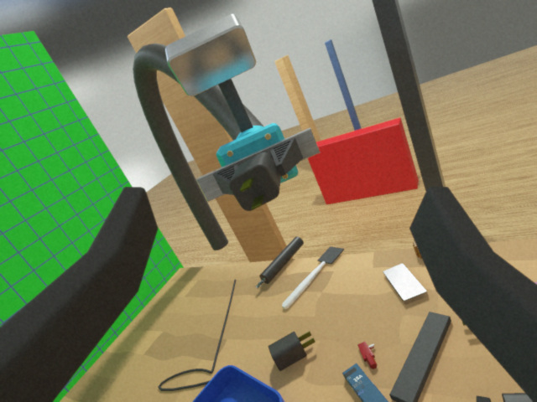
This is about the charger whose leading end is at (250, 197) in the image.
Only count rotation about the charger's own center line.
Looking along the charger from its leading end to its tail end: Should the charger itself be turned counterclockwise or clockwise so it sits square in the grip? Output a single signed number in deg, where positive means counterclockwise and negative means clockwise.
-6
